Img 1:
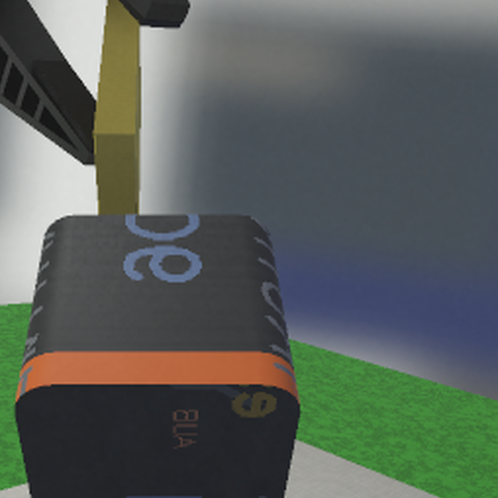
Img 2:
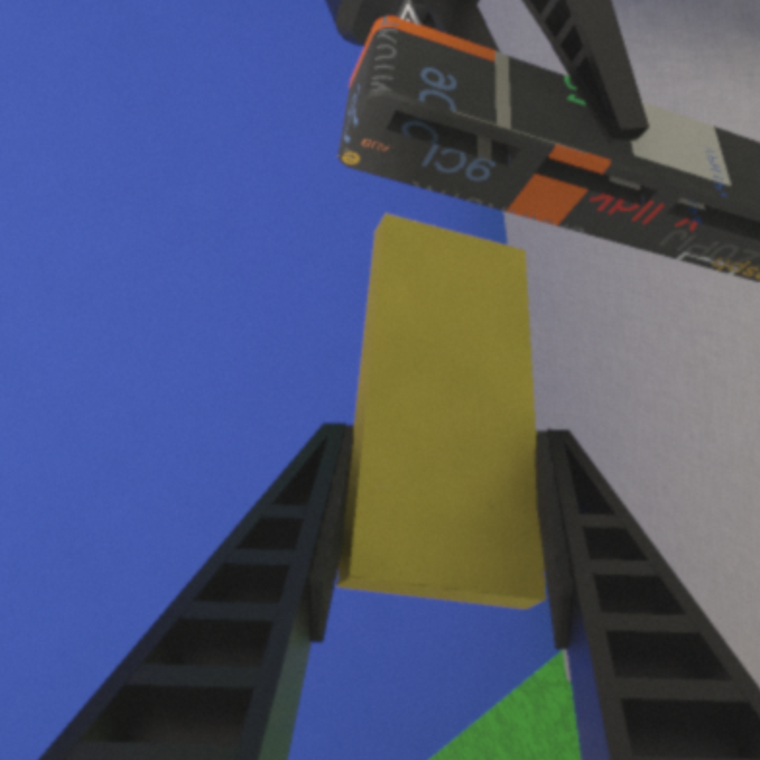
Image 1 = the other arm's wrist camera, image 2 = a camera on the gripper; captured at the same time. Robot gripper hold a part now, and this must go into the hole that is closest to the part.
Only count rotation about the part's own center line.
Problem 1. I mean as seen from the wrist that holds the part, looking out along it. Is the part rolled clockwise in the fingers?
yes
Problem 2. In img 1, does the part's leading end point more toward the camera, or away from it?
toward
